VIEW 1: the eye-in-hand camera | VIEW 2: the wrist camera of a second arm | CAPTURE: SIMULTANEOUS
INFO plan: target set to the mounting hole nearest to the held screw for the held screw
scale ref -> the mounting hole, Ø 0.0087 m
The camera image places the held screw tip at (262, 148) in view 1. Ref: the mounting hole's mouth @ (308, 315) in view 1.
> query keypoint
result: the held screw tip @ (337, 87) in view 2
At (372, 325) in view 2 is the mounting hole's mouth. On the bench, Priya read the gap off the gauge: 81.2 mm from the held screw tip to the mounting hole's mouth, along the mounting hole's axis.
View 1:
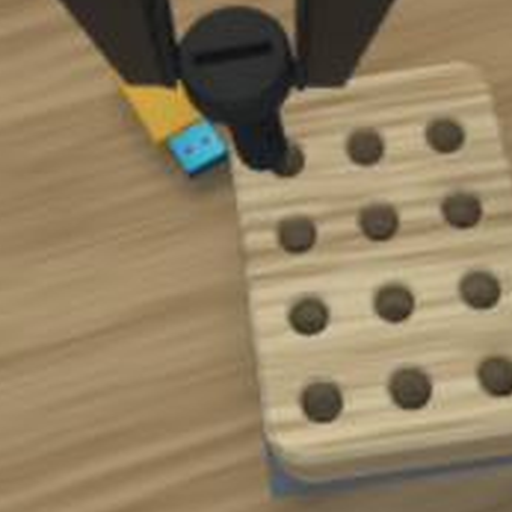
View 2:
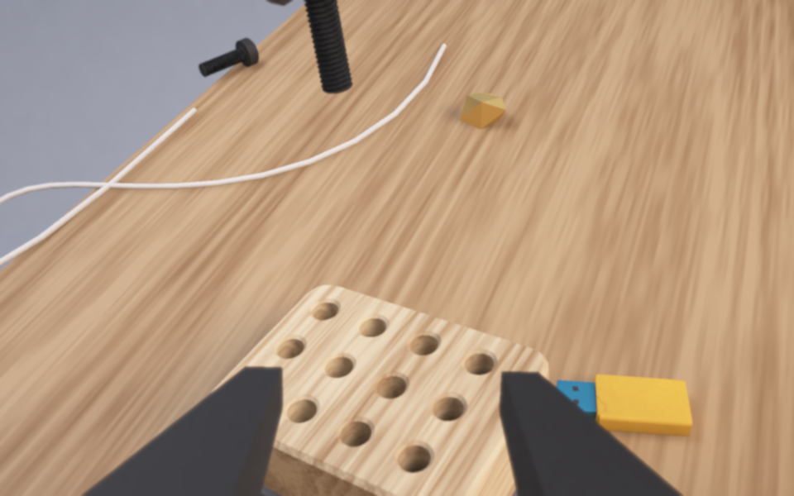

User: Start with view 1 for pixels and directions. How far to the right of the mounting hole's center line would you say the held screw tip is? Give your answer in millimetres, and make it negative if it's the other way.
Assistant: -1.4

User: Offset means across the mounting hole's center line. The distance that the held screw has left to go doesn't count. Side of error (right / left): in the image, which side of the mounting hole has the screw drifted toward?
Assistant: Left

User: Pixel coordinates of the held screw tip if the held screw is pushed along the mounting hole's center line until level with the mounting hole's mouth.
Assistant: (299, 304)

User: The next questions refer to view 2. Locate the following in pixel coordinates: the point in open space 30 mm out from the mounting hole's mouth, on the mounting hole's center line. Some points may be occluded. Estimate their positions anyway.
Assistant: (357, 249)

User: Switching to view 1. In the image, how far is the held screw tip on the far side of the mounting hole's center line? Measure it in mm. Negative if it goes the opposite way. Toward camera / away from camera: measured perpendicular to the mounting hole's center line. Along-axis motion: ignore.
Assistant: 2.7

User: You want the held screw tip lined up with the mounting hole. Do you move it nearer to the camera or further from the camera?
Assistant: nearer

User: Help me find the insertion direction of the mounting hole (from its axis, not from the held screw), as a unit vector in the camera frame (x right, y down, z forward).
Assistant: [0.10, 0.48, 0.87]

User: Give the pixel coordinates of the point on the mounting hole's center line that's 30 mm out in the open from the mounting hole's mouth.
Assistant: (298, 270)

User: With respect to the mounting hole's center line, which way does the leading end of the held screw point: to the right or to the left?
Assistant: right

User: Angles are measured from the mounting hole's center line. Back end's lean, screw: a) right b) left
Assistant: b

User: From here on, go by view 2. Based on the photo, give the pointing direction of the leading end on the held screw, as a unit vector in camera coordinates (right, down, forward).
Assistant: [0.14, 0.81, 0.57]

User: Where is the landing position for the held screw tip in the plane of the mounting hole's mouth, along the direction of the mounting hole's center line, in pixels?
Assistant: (382, 324)

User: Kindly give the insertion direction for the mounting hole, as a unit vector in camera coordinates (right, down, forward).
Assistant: [0.13, 0.79, 0.61]

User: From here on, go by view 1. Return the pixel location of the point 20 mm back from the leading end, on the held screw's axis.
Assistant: (245, 93)

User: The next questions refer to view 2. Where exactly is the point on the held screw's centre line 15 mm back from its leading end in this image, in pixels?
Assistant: (326, 29)

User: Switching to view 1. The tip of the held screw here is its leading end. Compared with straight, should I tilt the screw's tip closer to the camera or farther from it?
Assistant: Closer to the camera.

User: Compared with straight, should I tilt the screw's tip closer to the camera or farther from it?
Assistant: Closer to the camera.
